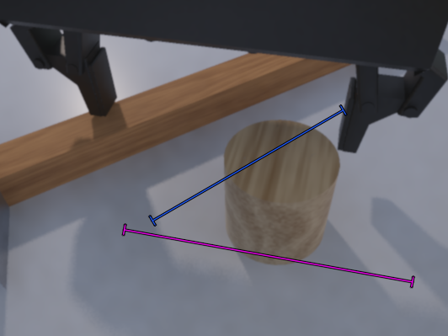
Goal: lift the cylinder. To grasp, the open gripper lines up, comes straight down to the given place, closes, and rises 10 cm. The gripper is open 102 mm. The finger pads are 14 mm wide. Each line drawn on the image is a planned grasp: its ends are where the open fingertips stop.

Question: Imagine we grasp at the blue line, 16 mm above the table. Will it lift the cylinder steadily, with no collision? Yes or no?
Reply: No
